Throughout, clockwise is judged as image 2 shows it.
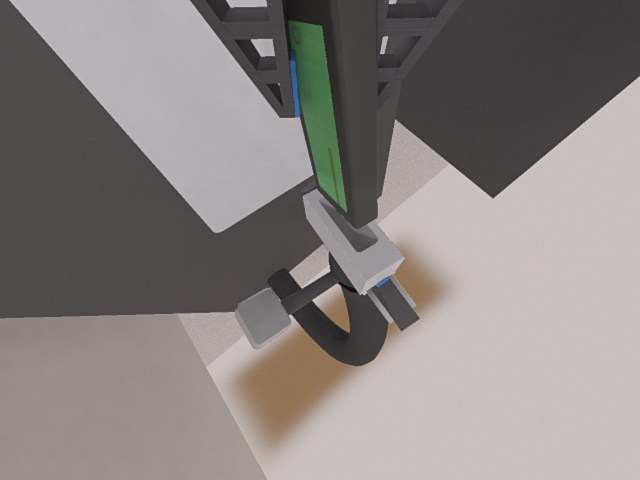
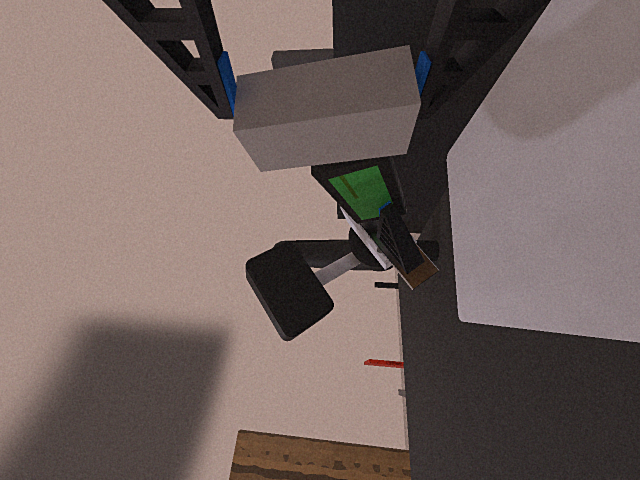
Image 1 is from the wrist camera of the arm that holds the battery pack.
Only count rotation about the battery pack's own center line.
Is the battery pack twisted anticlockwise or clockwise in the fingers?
clockwise
